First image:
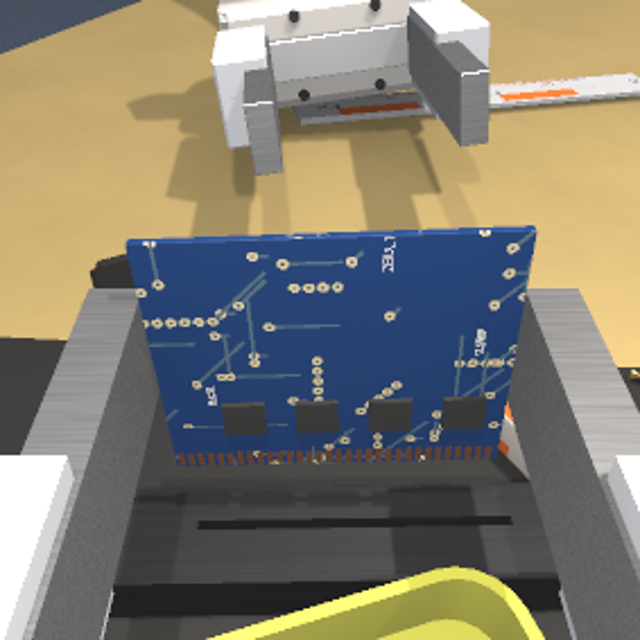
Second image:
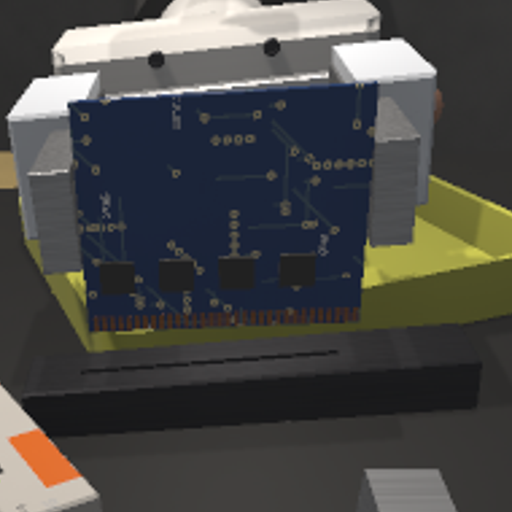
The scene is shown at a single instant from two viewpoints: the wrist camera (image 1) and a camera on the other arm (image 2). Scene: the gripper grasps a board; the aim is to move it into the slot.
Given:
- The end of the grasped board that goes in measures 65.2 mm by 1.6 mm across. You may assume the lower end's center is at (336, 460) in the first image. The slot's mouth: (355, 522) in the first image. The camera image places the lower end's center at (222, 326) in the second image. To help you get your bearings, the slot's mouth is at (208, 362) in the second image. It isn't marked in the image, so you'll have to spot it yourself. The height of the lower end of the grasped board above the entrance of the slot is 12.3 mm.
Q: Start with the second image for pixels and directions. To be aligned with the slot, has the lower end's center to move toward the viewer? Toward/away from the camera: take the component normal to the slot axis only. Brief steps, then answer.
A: The second image: lower end at (222, 326), slot at (208, 362)
The first image: lower end at (336, 460), slot at (355, 522)
Let g be the gap along the axis, d the offset away from the second image's camera, and s the offset to the right in the second image
s ≈ 4.0 mm
In the second image it looks 8.4 mm out along the axis: 0.91 g + 0.42 d = 8.4
In the first image it looks 12.2 mm out along the axis: 0.58 g - 0.81 d - 0.09 s = 12.2
Solving: g = 12.3 mm, d = -6.7 mm
Final answer: no
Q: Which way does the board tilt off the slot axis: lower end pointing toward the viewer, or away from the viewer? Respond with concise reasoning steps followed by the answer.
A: If it were straight, the board would be seen about 67° from end-on
It's seen about 65° from end-on
Its top leans 67 - 65 = 2° toward the viewer, so its lower end points away from the viewer
Final answer: away
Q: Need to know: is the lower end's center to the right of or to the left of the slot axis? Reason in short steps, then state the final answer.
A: Lower end at (222, 326), slot at (208, 362)
Gap along the axis ≈ 12.3 mm
Pushed straight in, it lands at (224, 372)
Its miss has a component of 15.8 px to the right
Scale that way ≈ 3.97 px/mm
Offset = 15.8 / 3.97 = 4.0 mm
Final answer: right
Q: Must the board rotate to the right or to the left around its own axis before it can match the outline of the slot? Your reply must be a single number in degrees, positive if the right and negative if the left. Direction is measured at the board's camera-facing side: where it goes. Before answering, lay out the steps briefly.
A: Across its lower end, its midline runs from (94, 331) to (353, 321)
Matched to the slot, that would run from (94, 332) to (353, 320)
So it's rolled about 1° to the left
Final answer: 1
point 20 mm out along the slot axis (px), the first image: (359, 460)
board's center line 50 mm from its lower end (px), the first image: (330, 251)
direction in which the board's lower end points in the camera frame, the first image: [0.04, 0.78, 0.62]
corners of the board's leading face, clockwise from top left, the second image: (94, 329), (353, 319), (354, 322), (93, 332)
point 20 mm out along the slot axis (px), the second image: (203, 287)
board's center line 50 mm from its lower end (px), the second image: (220, 108)
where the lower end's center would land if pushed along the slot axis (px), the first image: (335, 497)
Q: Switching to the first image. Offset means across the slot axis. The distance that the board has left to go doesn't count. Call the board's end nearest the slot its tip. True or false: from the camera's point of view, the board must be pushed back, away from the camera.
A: False
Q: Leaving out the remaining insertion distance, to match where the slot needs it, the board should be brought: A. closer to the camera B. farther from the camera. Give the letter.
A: A
